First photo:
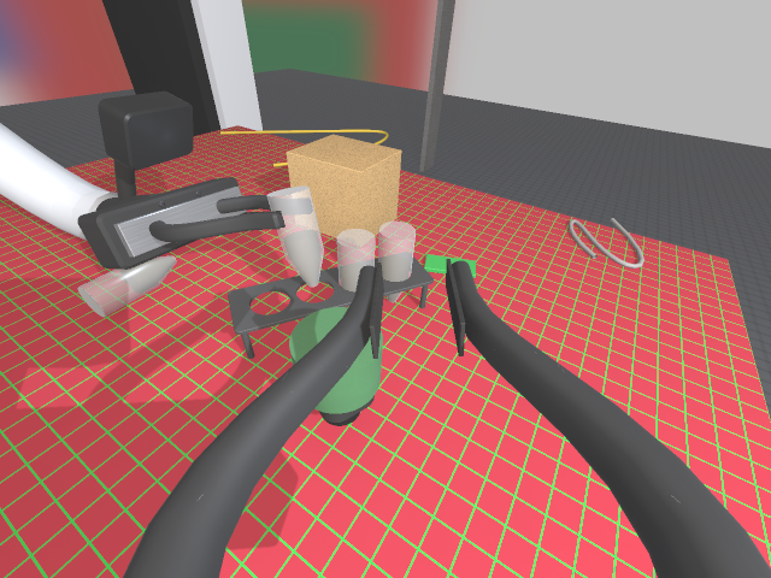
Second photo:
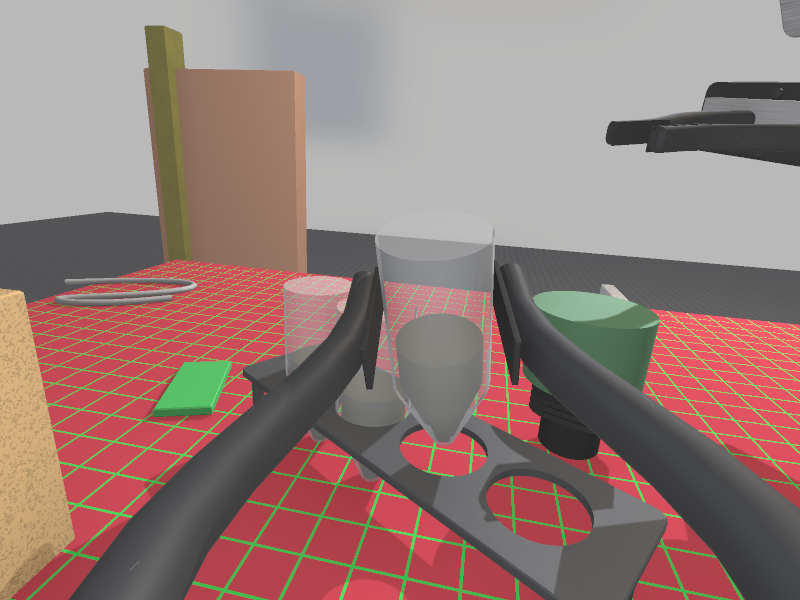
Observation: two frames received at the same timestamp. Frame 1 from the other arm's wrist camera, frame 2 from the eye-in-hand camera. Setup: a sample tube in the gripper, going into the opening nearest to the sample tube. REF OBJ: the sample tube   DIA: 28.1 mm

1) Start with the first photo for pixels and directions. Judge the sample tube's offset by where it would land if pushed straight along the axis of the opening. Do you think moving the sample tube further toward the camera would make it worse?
No
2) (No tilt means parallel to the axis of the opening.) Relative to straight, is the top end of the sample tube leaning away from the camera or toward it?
It leans 15 degrees away from the camera.
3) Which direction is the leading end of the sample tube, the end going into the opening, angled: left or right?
right
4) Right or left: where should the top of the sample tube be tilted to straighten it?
right
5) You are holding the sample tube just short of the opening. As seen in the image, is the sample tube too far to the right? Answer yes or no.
No
